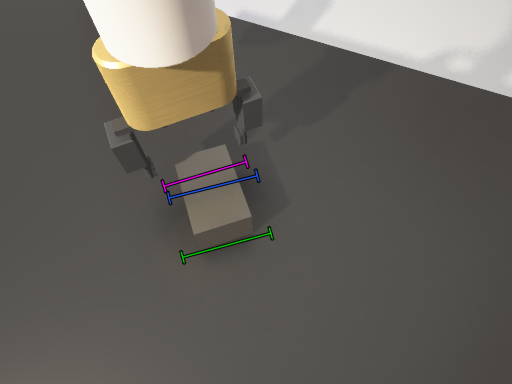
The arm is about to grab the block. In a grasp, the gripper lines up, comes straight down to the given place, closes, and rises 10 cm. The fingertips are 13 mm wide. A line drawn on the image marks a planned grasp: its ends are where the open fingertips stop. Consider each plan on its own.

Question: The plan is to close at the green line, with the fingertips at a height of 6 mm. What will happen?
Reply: It's held firmly, and lifts cleanly.

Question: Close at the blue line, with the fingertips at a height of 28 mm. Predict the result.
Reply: It's held firmly, and lifts cleanly.
